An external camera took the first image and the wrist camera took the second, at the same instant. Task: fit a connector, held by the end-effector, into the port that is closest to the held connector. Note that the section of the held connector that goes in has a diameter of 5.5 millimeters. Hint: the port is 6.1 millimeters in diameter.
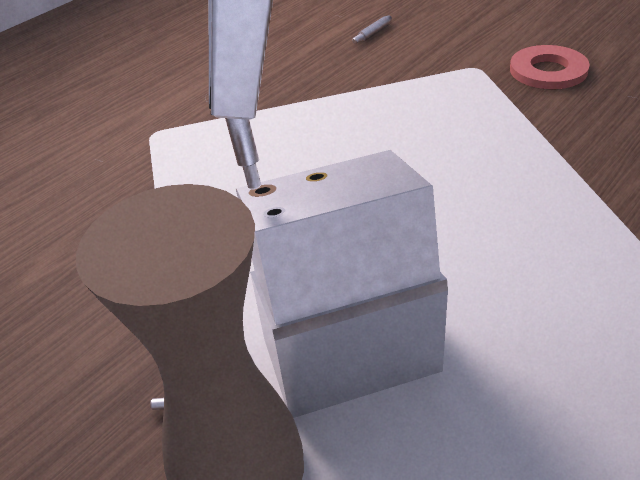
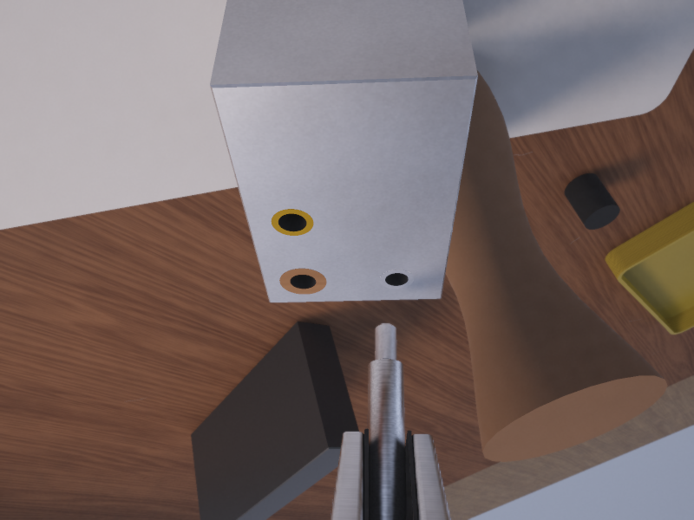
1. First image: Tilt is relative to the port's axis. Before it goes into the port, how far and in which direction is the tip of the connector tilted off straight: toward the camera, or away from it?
2° toward the camera
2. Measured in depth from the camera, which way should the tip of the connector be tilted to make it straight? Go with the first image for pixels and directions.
Away from the camera
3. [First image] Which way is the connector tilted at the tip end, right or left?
Right
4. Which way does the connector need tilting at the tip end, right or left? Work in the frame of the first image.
Left
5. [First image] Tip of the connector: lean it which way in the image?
Left
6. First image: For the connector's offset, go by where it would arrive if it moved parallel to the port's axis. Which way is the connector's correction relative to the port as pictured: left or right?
Right
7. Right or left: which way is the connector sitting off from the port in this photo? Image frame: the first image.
left
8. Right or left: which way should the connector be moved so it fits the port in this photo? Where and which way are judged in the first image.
right
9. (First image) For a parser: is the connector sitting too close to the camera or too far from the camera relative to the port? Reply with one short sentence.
It is too far from the camera.
